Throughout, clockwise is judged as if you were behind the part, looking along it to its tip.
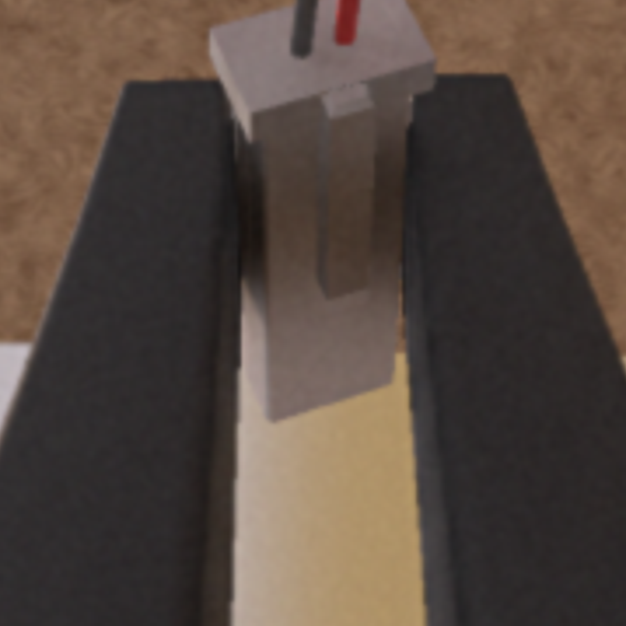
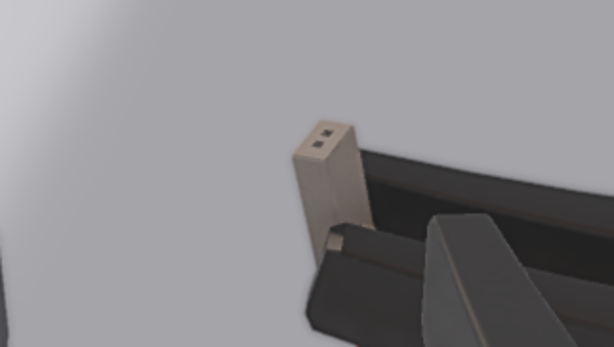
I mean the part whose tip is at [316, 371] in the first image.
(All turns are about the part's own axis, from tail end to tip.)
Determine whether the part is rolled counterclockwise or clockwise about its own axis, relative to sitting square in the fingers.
counterclockwise
